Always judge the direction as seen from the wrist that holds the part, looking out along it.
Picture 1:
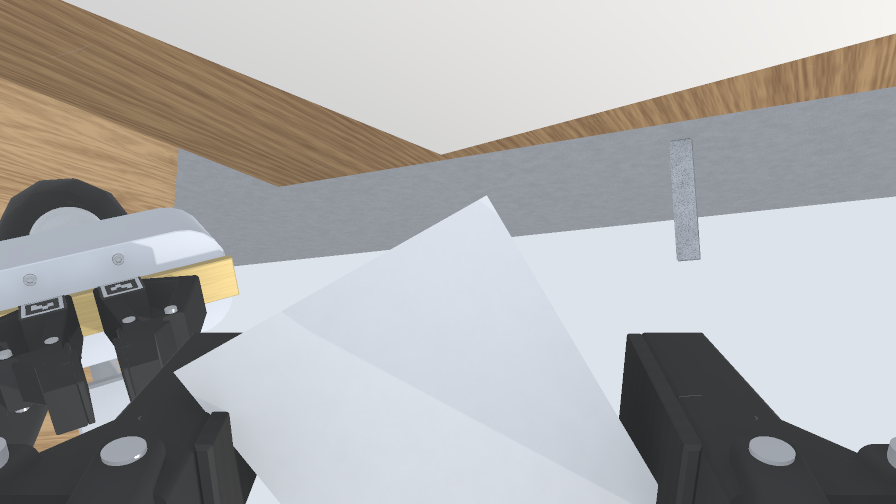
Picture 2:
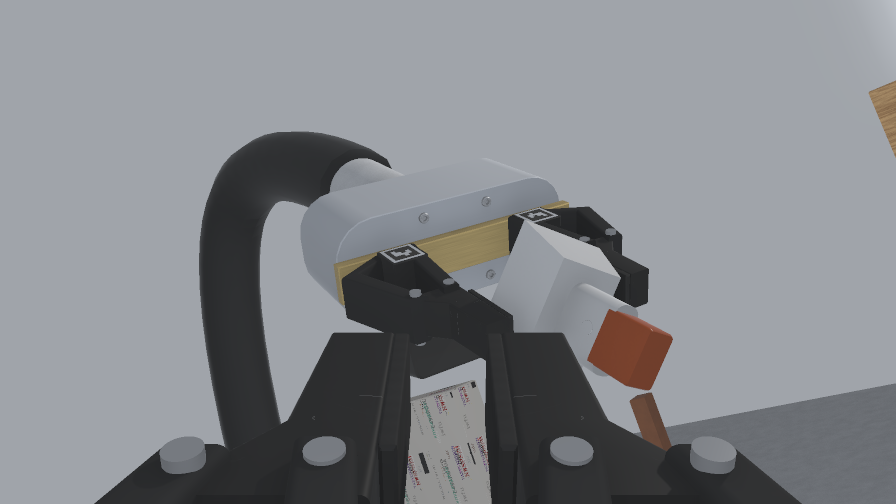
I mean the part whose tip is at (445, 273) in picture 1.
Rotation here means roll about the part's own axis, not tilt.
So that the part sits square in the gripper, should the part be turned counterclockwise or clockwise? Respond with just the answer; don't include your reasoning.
clockwise
